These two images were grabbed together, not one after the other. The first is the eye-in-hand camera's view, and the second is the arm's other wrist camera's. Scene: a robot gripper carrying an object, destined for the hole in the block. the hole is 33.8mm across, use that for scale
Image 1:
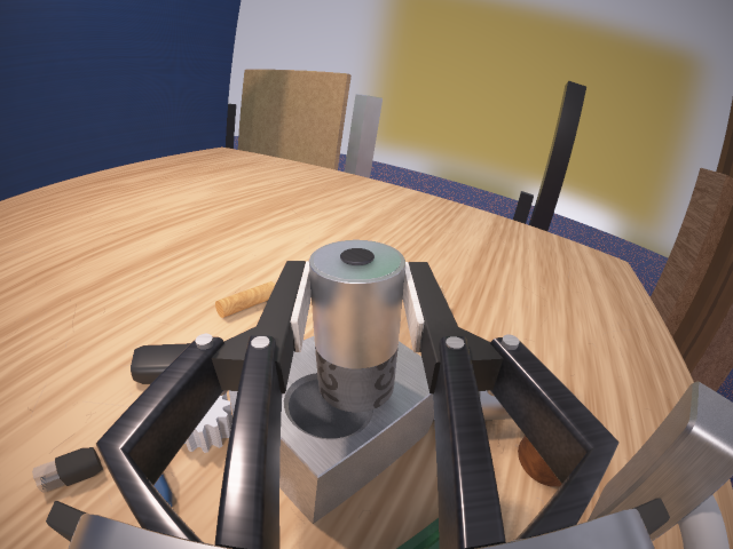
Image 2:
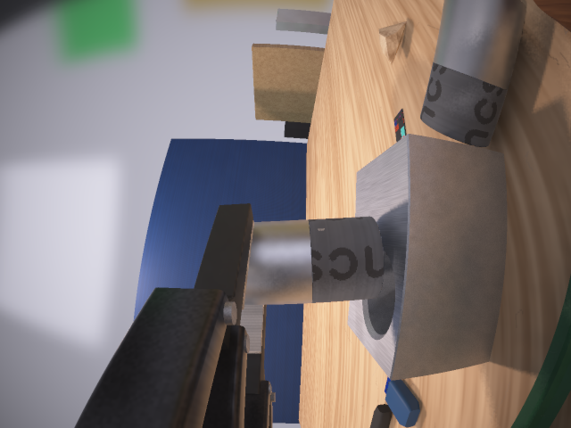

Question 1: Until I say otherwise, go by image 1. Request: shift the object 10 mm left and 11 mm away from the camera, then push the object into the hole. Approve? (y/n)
No. That move goes the wrong way. Tilt the object's back end 7.4° right, pivoting on its tip. Move the object 10 mm left and 11 mm towards the camera. Then guide it straight in.
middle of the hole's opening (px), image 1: (328, 403)
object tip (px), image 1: (356, 383)
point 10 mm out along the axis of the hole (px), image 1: (330, 387)
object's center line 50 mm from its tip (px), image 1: (357, 285)
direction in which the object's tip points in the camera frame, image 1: [-0.02, 0.88, 0.48]
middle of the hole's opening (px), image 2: (376, 294)
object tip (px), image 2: (372, 257)
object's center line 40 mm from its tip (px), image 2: (272, 263)
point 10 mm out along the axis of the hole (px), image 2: (353, 294)
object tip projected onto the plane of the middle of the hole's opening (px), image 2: (379, 257)
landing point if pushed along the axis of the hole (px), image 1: (355, 388)
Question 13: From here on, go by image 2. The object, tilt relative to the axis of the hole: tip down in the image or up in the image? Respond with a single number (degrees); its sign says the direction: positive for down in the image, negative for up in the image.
-5.1
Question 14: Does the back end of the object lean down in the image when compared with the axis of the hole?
yes
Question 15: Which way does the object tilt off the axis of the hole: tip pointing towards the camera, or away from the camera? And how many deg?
towards, 5.5°
